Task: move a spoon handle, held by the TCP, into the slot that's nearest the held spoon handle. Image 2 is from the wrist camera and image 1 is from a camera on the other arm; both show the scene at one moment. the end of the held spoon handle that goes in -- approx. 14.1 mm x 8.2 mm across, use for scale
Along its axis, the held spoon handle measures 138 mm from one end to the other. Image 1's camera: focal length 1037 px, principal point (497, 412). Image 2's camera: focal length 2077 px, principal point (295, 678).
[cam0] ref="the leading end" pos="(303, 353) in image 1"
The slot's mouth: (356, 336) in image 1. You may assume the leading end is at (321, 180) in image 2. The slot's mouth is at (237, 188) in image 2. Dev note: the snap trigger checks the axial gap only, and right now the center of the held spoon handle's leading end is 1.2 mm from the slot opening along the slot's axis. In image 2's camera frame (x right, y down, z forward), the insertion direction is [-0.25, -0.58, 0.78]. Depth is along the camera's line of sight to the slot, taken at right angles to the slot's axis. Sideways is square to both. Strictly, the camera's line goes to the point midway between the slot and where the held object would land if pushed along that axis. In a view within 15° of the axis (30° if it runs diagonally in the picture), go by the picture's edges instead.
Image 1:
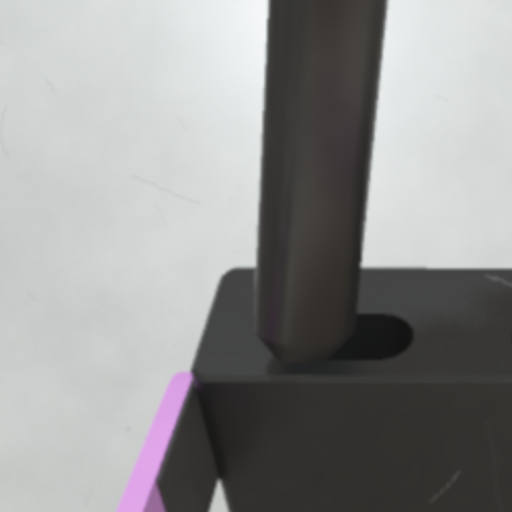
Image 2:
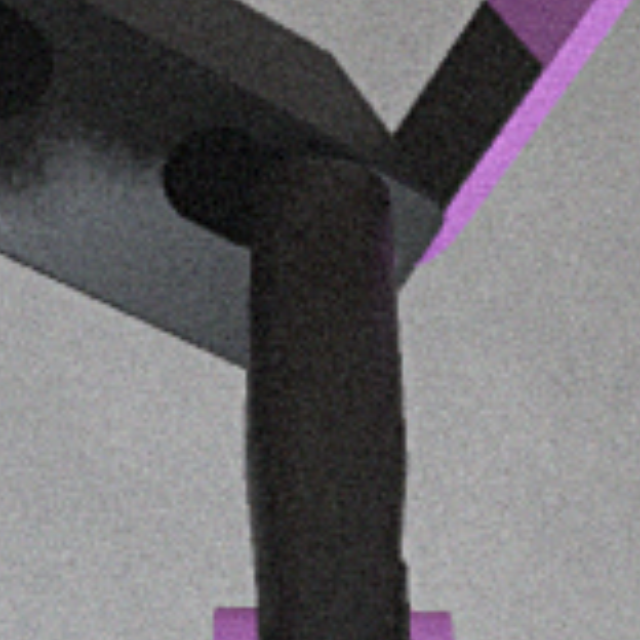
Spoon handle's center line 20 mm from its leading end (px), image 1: (312, 218)
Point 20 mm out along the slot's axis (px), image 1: (343, 218)
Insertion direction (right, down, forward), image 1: [-0.01, 0.72, 0.69]
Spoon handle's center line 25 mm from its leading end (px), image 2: (323, 312)
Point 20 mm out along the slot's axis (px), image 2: (285, 272)
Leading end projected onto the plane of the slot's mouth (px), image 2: (318, 175)
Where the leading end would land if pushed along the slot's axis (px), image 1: (304, 359)
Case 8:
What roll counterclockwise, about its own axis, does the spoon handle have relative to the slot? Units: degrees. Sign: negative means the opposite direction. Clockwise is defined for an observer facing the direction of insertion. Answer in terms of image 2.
+26
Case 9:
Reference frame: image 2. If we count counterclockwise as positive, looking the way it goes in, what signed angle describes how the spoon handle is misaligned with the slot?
26°
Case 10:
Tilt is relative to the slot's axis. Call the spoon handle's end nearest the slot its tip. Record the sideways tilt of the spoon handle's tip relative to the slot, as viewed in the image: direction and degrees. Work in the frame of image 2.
Right, 15°
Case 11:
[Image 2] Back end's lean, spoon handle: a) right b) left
b
